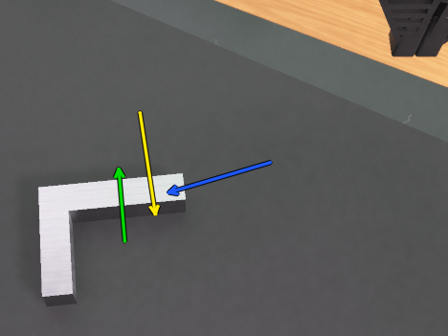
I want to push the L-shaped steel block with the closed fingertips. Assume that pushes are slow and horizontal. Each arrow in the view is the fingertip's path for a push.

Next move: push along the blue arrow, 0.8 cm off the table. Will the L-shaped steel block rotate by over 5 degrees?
No.
